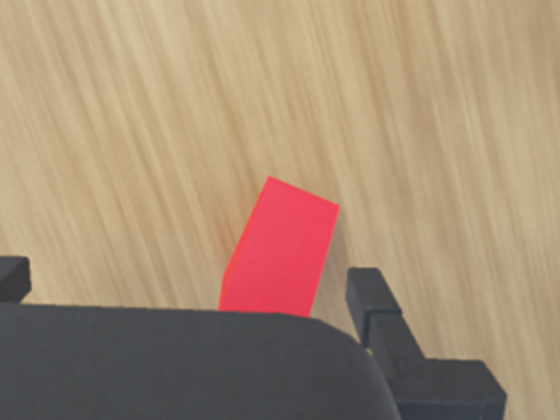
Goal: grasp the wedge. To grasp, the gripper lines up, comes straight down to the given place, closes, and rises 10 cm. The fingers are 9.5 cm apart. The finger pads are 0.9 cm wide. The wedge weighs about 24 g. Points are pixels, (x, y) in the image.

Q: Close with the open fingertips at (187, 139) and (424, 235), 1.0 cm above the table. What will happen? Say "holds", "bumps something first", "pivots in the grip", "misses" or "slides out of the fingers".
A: misses
